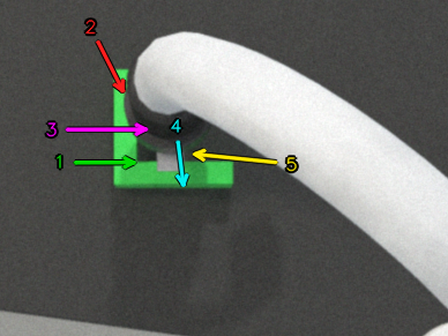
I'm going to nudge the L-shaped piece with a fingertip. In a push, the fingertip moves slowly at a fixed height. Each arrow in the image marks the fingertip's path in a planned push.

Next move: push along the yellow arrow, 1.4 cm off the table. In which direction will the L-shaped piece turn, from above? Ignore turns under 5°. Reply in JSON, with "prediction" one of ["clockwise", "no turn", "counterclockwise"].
{"prediction": "no turn"}
